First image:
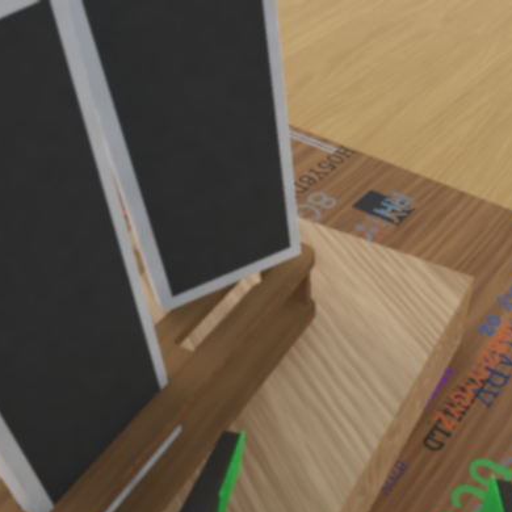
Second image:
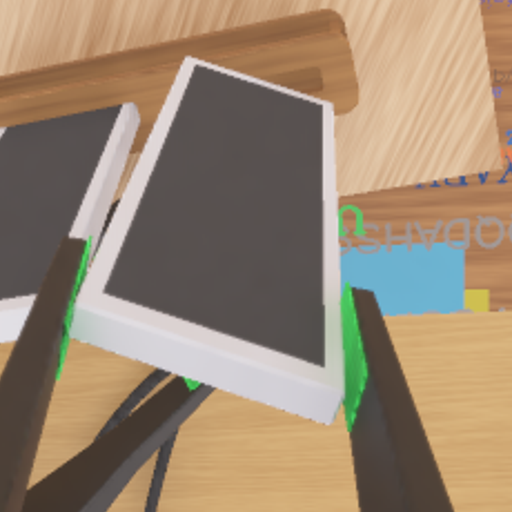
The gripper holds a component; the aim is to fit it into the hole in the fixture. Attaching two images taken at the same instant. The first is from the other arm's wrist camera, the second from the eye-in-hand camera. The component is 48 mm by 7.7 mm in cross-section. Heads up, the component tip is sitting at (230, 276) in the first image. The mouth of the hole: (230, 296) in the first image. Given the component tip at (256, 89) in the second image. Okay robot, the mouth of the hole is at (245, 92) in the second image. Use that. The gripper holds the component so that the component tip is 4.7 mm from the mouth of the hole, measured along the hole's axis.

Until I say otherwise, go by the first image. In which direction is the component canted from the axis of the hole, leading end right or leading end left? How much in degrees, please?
Right, 3 deg
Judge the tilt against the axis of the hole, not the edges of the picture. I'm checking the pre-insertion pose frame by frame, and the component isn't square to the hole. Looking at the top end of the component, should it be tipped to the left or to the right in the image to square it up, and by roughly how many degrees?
To the right, about 3°
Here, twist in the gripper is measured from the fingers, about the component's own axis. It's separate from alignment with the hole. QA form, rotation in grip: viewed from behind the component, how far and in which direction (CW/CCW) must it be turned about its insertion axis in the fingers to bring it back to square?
6° CCW
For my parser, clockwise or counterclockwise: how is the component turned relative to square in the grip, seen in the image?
clockwise
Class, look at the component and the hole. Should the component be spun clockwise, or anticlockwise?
anticlockwise
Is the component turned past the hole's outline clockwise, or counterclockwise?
clockwise
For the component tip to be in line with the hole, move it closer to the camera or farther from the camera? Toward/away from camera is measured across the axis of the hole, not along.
Closer
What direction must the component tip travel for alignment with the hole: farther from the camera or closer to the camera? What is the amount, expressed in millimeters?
Closer, 4.3 mm
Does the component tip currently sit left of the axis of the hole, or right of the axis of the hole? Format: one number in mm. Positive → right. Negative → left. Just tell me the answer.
0.8
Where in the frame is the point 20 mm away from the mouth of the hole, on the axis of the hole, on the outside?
(223, 247)
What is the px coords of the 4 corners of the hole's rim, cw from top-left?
(261, 249), (282, 257), (195, 352), (171, 342)
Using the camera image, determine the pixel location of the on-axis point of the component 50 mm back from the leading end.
(201, 137)
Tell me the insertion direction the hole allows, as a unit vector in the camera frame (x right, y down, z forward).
[-0.02, 0.70, 0.71]
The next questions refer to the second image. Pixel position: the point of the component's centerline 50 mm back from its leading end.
(243, 157)
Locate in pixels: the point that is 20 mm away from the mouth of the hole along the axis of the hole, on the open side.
(243, 118)
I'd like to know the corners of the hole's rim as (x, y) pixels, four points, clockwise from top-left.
(168, 95), (319, 65), (324, 90), (174, 119)
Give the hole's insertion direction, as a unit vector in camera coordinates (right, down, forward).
[0.09, -0.35, 0.93]
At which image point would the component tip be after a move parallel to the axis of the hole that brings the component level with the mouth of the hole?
(256, 84)
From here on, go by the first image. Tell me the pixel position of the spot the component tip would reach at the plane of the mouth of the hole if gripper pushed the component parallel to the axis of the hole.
(232, 287)
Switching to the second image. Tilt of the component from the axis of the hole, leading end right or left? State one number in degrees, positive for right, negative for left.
3
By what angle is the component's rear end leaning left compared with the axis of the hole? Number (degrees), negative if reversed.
3
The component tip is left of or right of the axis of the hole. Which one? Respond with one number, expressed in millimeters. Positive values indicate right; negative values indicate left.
3.1
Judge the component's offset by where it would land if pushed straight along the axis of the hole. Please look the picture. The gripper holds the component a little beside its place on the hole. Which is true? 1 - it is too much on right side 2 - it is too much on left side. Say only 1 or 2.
1
